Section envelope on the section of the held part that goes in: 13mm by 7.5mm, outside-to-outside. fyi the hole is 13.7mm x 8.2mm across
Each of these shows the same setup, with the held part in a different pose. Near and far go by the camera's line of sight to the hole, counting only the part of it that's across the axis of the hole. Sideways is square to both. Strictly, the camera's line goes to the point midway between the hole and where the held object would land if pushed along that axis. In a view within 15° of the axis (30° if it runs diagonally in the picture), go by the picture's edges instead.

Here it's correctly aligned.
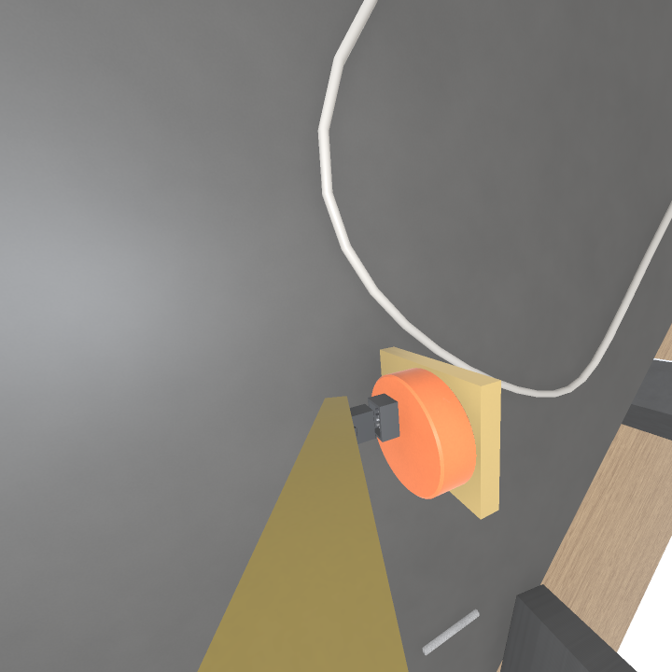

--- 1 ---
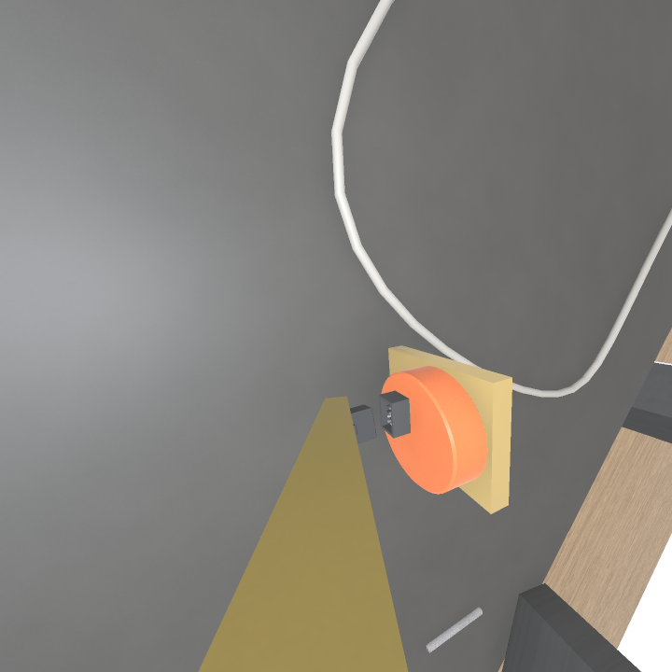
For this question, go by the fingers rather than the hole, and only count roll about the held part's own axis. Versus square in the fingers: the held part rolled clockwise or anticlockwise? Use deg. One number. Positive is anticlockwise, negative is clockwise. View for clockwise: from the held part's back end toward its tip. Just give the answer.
11.6
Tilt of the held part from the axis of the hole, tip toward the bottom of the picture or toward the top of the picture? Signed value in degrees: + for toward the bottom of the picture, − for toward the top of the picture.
-0.3
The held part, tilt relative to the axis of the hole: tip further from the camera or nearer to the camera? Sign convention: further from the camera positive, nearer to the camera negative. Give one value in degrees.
-0.3
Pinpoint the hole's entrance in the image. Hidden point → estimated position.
[386, 416]
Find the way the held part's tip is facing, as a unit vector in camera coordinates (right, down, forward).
[0.93, -0.16, 0.33]

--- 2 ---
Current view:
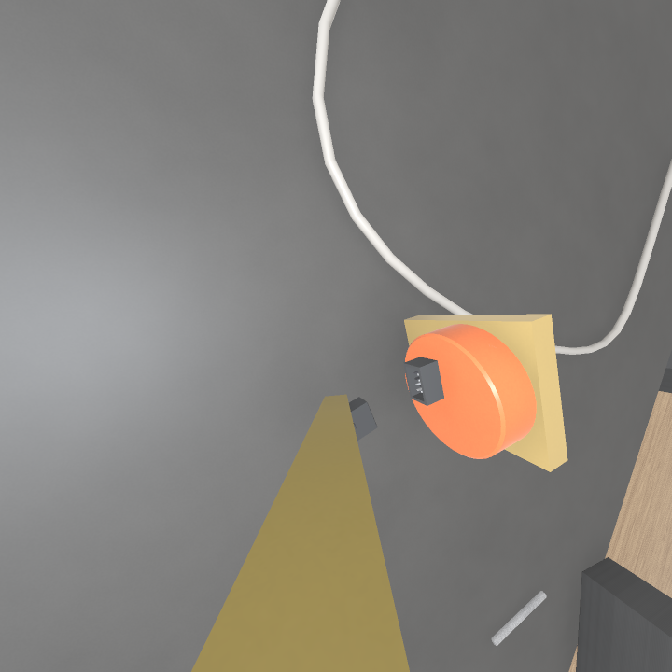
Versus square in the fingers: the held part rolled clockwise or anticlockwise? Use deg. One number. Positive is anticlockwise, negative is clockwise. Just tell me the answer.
3.3
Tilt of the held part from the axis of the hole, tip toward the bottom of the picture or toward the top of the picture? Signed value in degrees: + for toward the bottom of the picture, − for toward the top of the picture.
-8.5
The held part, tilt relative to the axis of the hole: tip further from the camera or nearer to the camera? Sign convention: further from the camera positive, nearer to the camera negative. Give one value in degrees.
-4.5
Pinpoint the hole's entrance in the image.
[414, 383]
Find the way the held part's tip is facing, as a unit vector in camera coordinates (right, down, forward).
[0.86, -0.43, 0.28]

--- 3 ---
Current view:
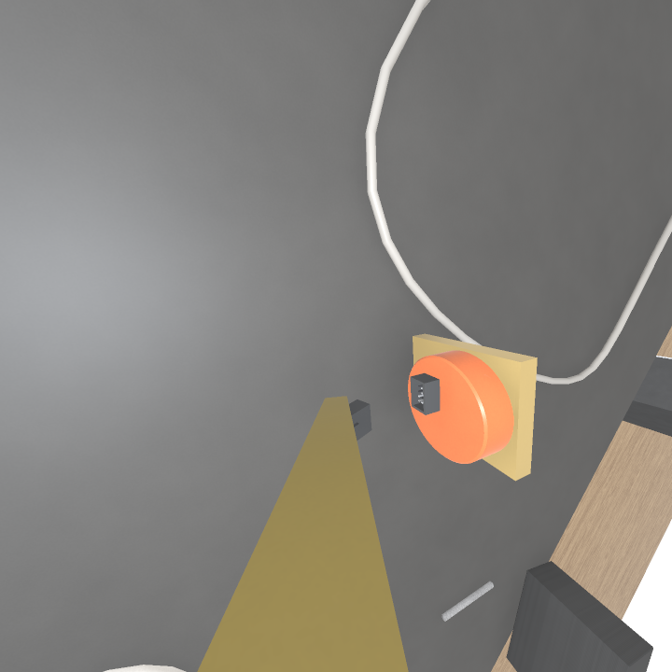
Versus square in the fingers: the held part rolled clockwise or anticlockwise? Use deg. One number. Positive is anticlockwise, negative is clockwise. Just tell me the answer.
-2.3
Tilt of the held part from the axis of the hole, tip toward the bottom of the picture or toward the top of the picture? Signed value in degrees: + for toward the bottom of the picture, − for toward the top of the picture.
-12.3
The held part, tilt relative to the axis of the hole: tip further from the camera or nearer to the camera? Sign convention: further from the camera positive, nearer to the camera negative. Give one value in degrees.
18.2
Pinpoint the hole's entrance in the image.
[417, 395]
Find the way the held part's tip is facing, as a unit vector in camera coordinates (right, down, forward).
[0.73, -0.23, 0.65]

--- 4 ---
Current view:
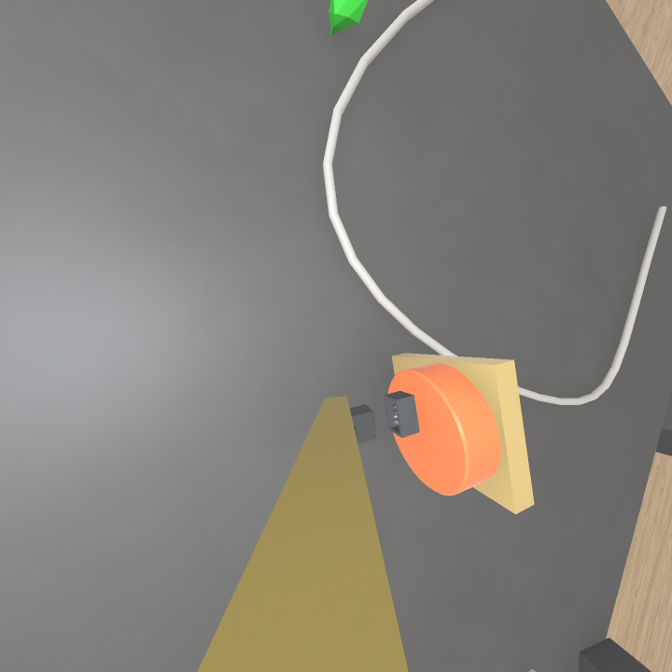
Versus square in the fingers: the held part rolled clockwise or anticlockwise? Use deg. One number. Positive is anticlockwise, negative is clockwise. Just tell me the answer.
0.0
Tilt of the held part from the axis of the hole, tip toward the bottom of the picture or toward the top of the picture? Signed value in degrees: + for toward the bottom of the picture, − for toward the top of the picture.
0.6
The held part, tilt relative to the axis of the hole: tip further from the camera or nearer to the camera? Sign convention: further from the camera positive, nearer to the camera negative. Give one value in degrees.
-1.1
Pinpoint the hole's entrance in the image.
[392, 415]
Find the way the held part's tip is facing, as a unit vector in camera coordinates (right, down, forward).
[0.94, -0.16, 0.31]

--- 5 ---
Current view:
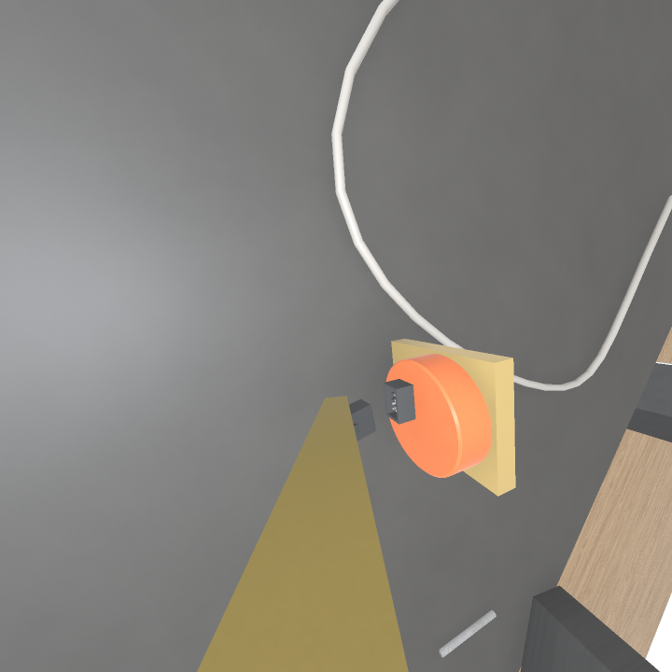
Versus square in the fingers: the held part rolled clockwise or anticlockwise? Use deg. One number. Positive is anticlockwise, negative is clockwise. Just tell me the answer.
0.4
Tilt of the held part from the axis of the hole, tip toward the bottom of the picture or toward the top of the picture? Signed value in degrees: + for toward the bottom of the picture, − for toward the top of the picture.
-9.3
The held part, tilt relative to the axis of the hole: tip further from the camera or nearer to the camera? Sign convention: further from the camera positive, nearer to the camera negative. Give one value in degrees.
3.1
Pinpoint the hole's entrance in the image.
[390, 402]
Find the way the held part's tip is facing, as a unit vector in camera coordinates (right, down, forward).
[0.86, -0.28, 0.42]

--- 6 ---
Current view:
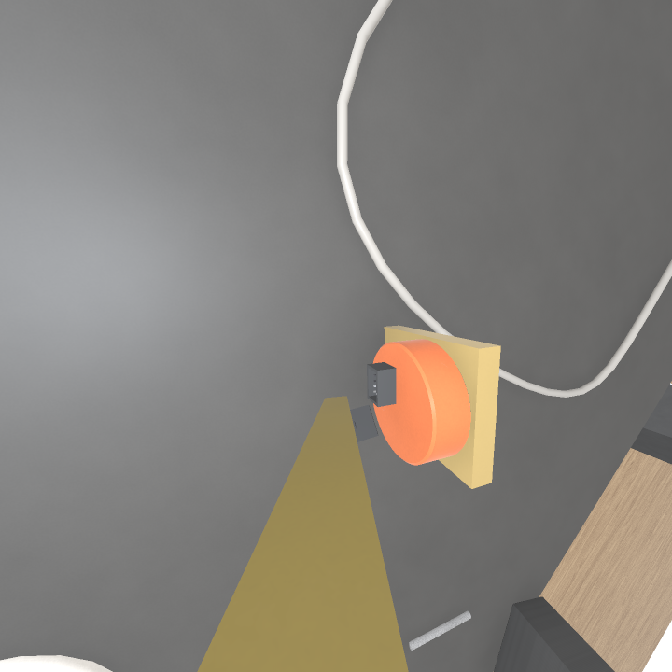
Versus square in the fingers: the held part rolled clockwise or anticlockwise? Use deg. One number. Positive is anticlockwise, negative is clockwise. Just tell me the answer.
30.9
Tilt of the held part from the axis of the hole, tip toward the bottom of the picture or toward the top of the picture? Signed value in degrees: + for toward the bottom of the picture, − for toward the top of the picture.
-4.9
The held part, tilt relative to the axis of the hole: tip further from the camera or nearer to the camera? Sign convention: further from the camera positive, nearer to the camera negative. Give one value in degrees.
1.3
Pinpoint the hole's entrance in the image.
[372, 385]
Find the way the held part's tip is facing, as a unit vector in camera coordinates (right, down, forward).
[0.93, -0.16, 0.33]

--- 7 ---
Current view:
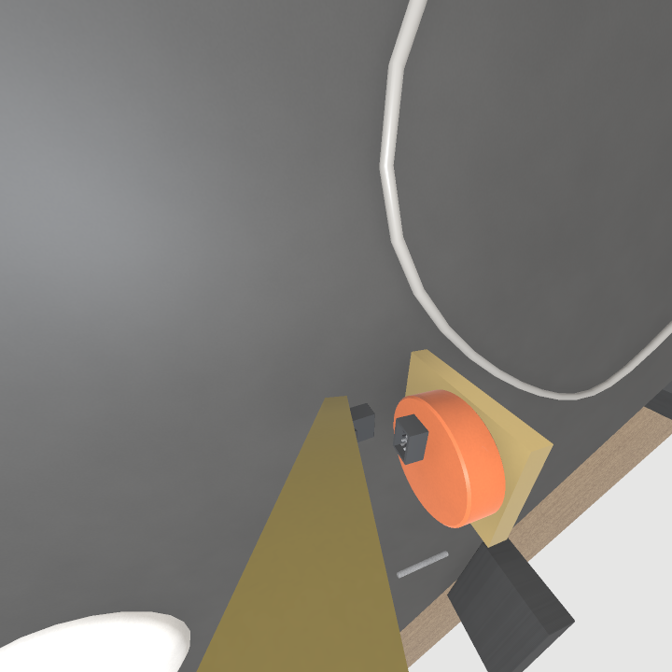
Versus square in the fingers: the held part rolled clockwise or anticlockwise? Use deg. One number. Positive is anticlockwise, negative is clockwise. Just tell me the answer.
-15.9
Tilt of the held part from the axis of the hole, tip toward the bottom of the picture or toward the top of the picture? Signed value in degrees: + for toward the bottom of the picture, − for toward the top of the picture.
-3.9
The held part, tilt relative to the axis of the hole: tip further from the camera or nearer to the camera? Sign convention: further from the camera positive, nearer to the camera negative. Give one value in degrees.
1.0
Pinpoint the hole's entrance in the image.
[400, 441]
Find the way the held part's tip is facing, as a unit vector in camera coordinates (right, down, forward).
[0.93, -0.18, 0.31]
